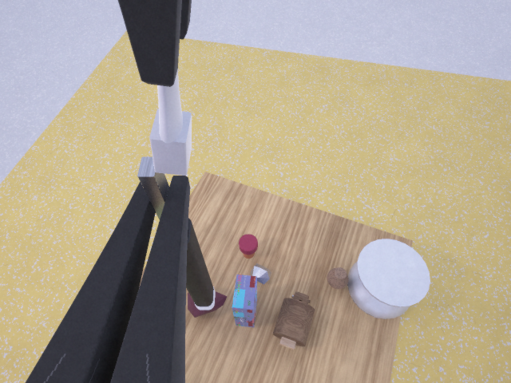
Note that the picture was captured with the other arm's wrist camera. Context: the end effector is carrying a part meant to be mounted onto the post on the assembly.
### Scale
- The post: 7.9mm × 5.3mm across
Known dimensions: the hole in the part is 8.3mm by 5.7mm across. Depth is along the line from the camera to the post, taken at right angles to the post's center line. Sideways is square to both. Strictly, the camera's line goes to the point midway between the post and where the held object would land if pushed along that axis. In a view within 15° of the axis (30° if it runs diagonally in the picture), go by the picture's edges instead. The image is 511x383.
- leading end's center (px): (173, 159)
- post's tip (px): (148, 166)
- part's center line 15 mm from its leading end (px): (171, 123)
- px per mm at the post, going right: 3.3
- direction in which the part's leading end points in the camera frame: [-0.15, 0.57, 0.81]
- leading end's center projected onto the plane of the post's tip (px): (175, 165)
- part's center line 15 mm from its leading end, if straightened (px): (162, 124)
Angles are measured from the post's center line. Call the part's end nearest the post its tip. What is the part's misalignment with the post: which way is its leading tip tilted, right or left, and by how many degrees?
Left, 9 degrees
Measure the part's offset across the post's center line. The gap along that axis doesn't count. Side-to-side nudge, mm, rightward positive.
-8 mm
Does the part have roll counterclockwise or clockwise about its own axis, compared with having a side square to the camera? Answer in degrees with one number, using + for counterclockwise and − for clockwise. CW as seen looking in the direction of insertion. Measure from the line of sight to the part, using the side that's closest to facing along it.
-12
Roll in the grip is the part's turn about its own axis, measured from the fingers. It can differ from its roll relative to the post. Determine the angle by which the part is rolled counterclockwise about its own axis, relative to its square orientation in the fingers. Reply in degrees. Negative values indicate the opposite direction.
0
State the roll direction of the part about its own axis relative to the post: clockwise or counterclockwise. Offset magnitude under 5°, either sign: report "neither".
neither
